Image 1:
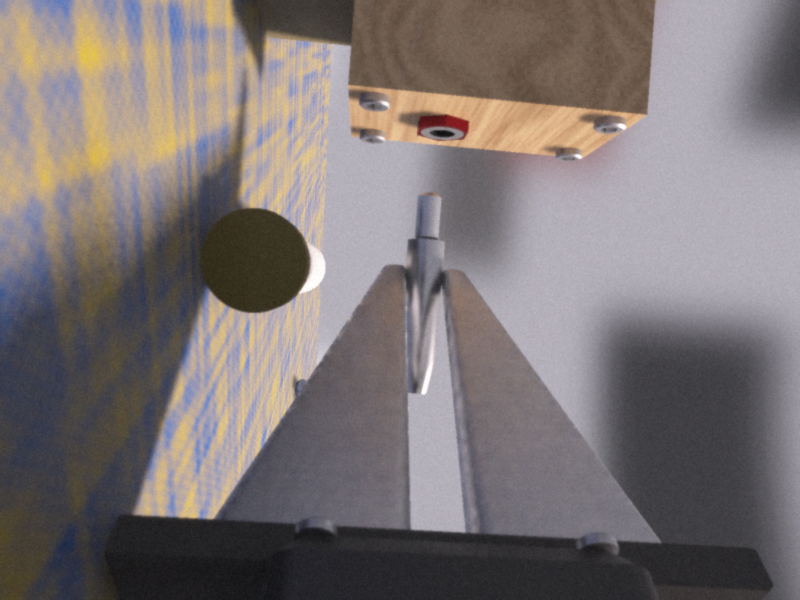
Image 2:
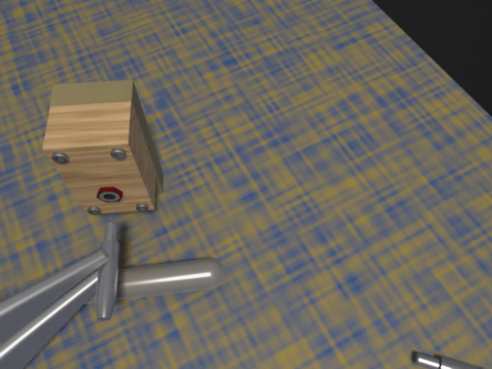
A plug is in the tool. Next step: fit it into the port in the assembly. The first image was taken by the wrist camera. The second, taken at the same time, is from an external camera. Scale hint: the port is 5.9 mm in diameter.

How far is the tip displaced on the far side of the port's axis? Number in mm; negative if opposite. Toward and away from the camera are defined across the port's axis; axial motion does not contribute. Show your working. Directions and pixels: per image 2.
Image 2: tip at (112, 223), port at (109, 196)
Image 1: tip at (429, 193), port at (442, 133)
Let g be the gap along the axis, d the offset away from image 2's camera, and s the offset to the right in image 2
s ≈ 2.2 mm
In image 2 it looks 12.5 mm out along the axis: 0.88 g + 0.48 d = 12.5
In image 1 it looks -1.8 mm across the axis (right is positive): -0.92 d - 0.4 s = -1.8
Solving: g = 13.7 mm, d = 1.0 mm
Answer: 1.0
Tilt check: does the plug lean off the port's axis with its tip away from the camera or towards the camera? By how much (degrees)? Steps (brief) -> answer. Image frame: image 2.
Tip at (112, 223)
30 mm back along its center line: (107, 283)
If it were straight, that would be at (107, 283)
The difference has a component of 0.0 px away from the camera
At about 0.74 px/mm, that's 0.0 / 0.74 = 0.0 mm
Its tail end leans asin(0.0 / 30) = 0° that way
Answer: 0 deg
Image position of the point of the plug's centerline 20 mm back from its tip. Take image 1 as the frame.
(423, 279)
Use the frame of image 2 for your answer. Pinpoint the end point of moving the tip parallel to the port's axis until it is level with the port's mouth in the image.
(114, 198)
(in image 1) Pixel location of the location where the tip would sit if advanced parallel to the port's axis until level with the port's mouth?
(434, 135)
